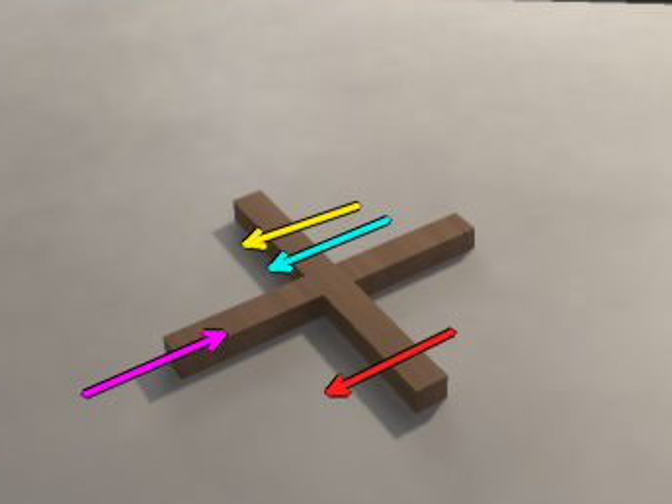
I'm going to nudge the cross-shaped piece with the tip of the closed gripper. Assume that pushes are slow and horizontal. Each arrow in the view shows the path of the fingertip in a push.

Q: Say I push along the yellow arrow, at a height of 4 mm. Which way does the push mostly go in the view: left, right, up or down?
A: left

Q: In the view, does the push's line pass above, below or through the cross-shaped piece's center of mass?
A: Above it

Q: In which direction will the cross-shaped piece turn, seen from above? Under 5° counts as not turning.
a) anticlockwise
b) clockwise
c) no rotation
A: a
